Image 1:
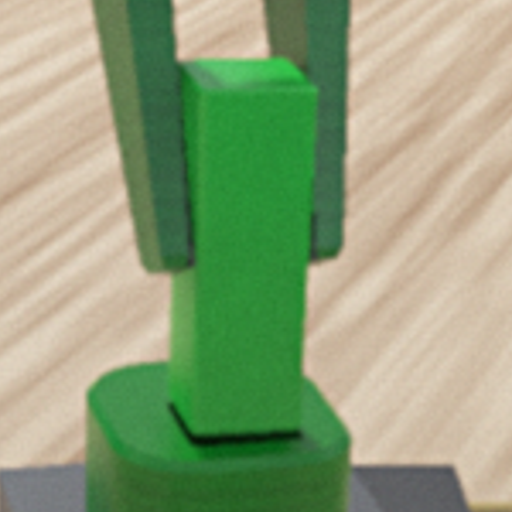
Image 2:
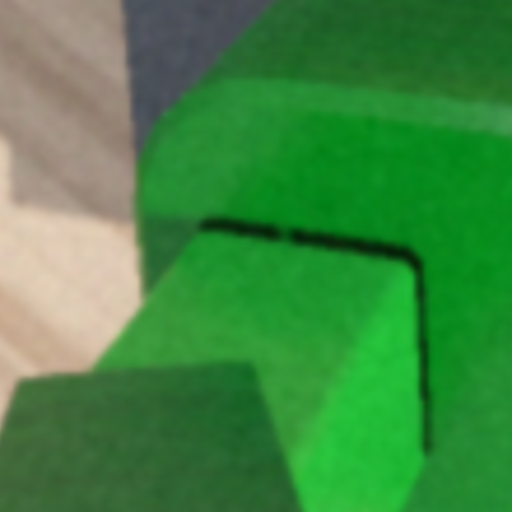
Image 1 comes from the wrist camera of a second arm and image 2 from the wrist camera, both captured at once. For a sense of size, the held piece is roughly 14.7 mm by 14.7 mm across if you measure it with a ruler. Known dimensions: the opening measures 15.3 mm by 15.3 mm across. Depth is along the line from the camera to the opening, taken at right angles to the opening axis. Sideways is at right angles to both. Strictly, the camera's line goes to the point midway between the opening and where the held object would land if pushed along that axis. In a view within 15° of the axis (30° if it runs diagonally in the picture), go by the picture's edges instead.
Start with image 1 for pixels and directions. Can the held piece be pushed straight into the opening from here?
Yes. It's lined up and straight, so guide it straight in.
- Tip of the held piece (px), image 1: (233, 412)
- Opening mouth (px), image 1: (234, 420)
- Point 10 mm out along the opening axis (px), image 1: (236, 349)
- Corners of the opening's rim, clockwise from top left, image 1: (164, 402), (275, 394), (306, 440), (191, 448)
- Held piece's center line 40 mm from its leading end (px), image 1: (243, 112)
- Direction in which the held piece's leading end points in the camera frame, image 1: [-0.07, 0.88, 0.46]
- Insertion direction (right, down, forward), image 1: [-0.07, 0.88, 0.47]
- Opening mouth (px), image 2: (312, 337)
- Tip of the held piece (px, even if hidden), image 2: (309, 346)
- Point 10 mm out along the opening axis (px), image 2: (255, 428)
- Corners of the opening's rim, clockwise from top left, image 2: (195, 212), (422, 247), (432, 464), (211, 419)
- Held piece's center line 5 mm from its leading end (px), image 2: (281, 391)
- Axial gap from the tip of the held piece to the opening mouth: 1 mm
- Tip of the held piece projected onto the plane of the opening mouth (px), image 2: (315, 336)
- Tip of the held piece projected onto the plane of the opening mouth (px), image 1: (233, 420)
